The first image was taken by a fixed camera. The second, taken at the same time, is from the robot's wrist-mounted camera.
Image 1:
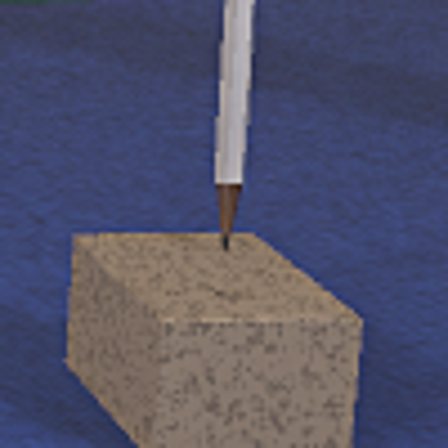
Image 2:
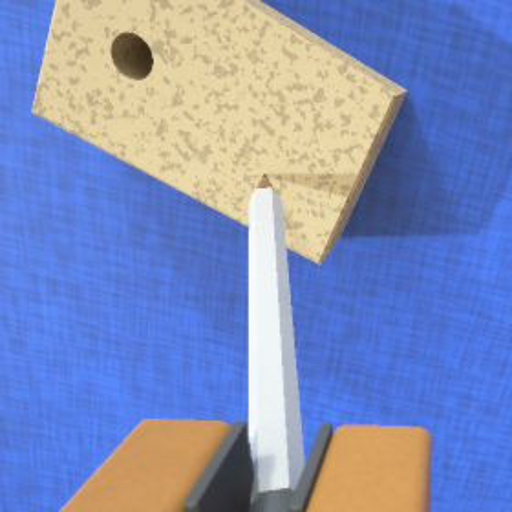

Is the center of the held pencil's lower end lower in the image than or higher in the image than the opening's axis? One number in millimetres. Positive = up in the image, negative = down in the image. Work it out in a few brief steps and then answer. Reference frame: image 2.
Leading end at [264, 175], opening at [132, 56]
Gap along the axis ≈ 0.3 mm
Pushed straight in, it lands at [265, 175]
Its miss has a component of 141.7 px down in the image
Scale that way ≈ 5.04 px/mm
Offset = 141.7 / 5.04 = 28.1 mm
Answer: -28.1

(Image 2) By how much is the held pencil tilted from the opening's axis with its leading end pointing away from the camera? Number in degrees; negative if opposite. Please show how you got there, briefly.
Leading end at [264, 175]
50 mm back along its center line: [268, 278]
If it were straight, that would be at [188, 216]
The difference has a component of 52.4 px closer to the camera
At about 5.53 px/mm, that's 52.4 / 5.53 = 9.5 mm
Its back end leans asin(9.5 / 50) = 11° that way, so its leading end points farther from the camera
Answer: 11

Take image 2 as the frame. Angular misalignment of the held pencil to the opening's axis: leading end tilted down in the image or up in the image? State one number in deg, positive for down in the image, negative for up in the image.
-15

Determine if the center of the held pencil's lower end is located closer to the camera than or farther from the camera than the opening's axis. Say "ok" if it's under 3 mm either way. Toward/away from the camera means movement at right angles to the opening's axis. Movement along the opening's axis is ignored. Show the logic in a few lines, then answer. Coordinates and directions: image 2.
Image 2: leading end at [264, 175], opening at [132, 56]
Image 1: leading end at [224, 252], opening at [235, 295]
Let g be the gap along the axis, d the offset away from image 2's camera, and s the offset downward in image 2
s ≈ 28.1 mm
In image 2 it looks -24.4 mm out along the axis: 0.4 g + 0.9 d - 0.18 s = -24.4
In image 1 it looks 9.5 mm out along the axis: 0.97 g - 0.14 d + 0.22 s = 9.5
Solving: g = 0.3 mm, d = -21.6 mm
Answer: closer

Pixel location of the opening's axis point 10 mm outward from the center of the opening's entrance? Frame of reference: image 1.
[239, 250]

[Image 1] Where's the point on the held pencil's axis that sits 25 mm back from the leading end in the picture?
[231, 144]

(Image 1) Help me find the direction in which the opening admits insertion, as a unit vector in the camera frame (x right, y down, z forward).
[-0.03, 0.96, 0.28]

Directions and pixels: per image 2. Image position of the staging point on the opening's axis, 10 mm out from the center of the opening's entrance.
[111, 55]

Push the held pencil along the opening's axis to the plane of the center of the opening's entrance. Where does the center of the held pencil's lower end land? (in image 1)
[224, 253]
